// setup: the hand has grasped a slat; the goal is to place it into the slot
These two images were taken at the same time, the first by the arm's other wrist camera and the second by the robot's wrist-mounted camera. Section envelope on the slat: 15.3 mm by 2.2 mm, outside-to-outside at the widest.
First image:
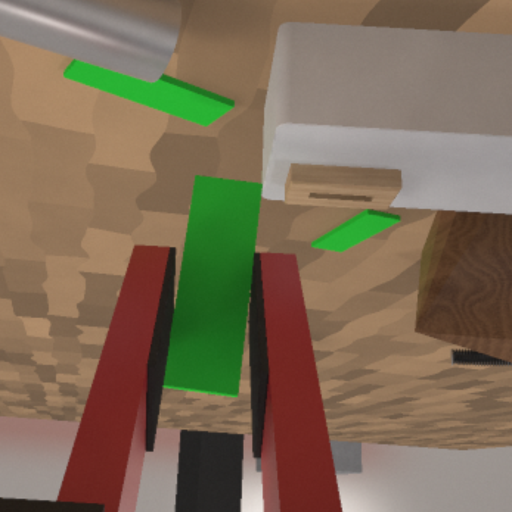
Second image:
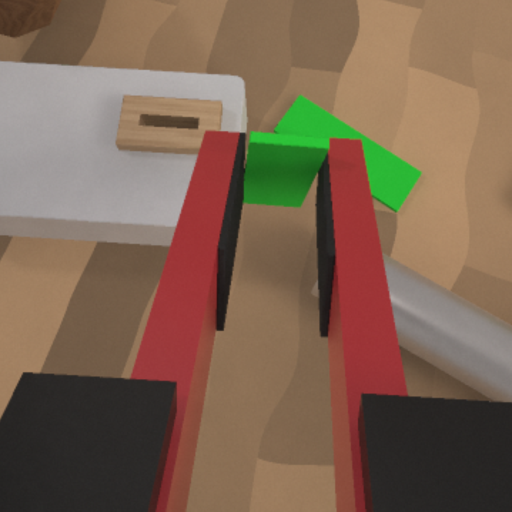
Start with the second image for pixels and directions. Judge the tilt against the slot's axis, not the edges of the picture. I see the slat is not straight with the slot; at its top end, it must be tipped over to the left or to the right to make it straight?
It must be tipped to the left.
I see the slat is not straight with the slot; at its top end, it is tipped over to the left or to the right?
It is tipped to the right.
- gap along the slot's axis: 0.0071 m
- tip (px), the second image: (270, 201)
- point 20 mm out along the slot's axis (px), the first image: (342, 271)
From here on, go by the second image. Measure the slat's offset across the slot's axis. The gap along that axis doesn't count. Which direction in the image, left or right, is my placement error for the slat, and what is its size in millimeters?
Right, 21.7 mm
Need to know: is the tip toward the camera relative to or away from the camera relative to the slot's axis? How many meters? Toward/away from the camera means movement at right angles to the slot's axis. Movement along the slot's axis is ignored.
0.0302 m toward
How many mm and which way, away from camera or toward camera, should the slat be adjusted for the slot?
30.2 mm away from the camera.
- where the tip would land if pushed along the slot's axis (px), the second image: (270, 208)
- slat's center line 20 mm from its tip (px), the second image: (277, 179)
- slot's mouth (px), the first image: (341, 197)
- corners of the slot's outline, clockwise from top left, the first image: (310, 192), (374, 196), (371, 201), (308, 197)
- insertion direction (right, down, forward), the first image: [0.06, -0.92, 0.38]
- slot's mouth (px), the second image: (169, 121)
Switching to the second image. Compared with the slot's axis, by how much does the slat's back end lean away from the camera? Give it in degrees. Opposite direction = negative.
-1
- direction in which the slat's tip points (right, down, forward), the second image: [-0.09, 0.41, 0.91]
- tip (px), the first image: (228, 180)
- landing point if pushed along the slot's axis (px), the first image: (230, 152)
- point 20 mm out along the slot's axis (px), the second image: (158, 92)
